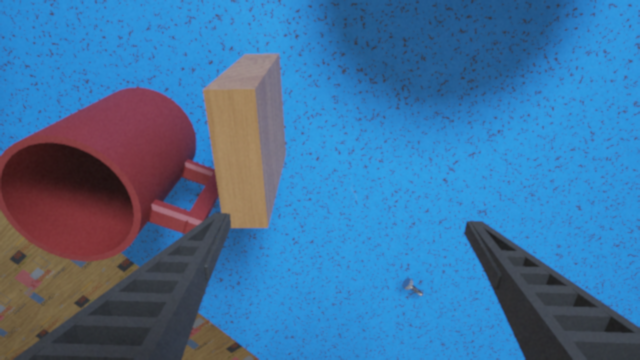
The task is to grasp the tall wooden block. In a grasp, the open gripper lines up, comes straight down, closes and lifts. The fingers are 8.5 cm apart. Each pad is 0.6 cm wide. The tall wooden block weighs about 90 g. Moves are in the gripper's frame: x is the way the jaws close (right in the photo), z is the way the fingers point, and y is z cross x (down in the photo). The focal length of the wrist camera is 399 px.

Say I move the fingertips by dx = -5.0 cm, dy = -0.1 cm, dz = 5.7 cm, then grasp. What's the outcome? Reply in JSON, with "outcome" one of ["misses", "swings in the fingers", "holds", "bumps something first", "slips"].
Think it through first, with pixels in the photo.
Open fingertips: (153, 153) and (327, 158)
Their height above the table: 8.5 cm
Way in: clear.
The fingers overlap it by 1.2 cm from their tips.
Width at the pads: 2.2 cm
Once gripped, the pads press on it head-on.
Weight: about 90 g
Center of mass: (255, 130), 0.1 cm horizontally from the middle of where it's gripped
The pads can hold that.
Answer: {"outcome": "holds"}
